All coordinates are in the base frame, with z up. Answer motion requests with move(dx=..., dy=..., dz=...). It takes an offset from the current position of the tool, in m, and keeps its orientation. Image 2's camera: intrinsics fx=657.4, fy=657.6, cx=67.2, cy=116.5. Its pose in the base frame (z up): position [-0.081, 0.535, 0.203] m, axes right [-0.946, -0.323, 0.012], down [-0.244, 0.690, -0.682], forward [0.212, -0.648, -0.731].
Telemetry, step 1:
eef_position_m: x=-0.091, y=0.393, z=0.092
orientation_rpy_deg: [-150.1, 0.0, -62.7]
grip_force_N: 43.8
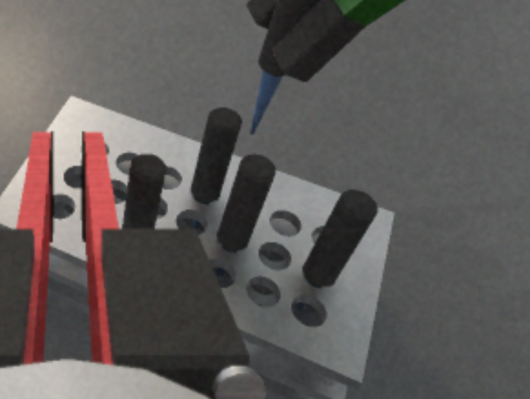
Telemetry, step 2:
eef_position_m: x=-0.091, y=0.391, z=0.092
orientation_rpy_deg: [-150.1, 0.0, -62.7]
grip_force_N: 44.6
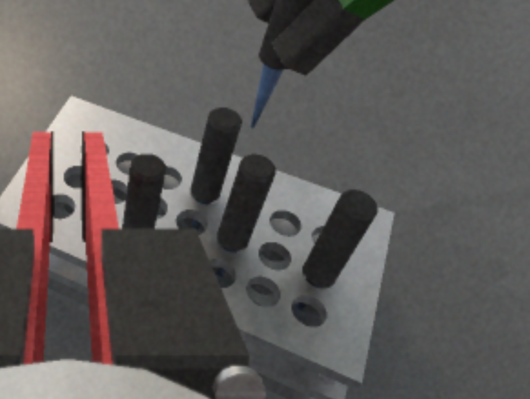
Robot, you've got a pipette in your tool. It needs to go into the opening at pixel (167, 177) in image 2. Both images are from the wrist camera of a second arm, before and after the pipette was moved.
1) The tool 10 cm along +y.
move(dx=0.000, dy=0.100, dz=0.000)
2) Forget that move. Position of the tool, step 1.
x=-0.091, y=0.393, z=0.092
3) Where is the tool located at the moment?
x=-0.091, y=0.391, z=0.092
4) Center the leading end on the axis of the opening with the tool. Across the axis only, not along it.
move(dx=0.022, dy=0.008, dz=0.000)
